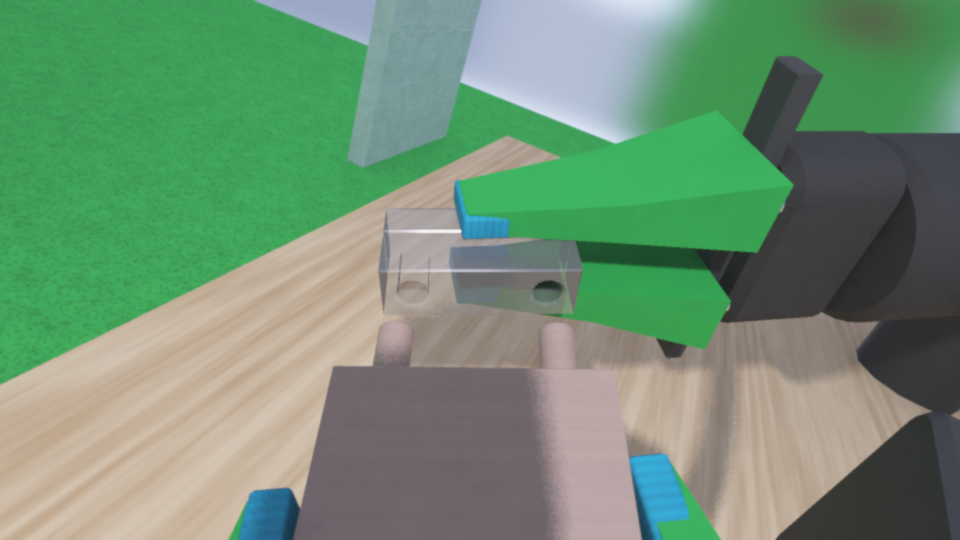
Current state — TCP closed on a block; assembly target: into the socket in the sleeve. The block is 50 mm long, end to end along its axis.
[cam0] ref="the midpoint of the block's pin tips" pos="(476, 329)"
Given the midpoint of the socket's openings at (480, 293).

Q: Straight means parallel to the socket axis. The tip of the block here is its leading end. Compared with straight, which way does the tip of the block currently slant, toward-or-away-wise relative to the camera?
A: Toward the camera
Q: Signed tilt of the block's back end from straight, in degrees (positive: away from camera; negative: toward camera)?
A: +6°
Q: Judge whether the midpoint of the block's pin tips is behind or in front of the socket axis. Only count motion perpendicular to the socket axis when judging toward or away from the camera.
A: In front
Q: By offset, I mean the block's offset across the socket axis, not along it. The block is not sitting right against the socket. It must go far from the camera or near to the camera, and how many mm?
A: Far from the camera, by 8.4 mm.
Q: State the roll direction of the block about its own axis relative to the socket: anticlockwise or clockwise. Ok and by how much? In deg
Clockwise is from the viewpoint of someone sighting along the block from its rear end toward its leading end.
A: 3° anticlockwise
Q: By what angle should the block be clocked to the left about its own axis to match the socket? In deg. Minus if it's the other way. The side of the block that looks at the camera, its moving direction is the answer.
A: -3
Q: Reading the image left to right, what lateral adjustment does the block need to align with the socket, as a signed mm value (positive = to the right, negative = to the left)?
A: +1.4 mm
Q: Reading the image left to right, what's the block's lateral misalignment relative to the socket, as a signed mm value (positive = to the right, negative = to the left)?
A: -1.4 mm
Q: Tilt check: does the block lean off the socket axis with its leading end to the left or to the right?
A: Right
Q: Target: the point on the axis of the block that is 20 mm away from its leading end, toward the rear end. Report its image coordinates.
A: (472, 426)
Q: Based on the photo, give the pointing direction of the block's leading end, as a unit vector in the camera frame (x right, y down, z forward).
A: [0.02, -0.75, 0.67]
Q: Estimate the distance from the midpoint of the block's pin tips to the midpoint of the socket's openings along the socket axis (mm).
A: 18.2
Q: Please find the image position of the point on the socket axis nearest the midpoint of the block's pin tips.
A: (485, 356)
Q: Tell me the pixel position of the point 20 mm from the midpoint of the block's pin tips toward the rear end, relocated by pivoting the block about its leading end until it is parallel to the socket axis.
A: (481, 419)
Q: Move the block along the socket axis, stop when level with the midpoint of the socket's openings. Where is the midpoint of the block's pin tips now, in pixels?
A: (472, 266)
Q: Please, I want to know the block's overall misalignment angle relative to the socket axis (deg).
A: 7
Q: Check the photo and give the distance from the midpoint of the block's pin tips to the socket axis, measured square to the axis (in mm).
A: 8.5
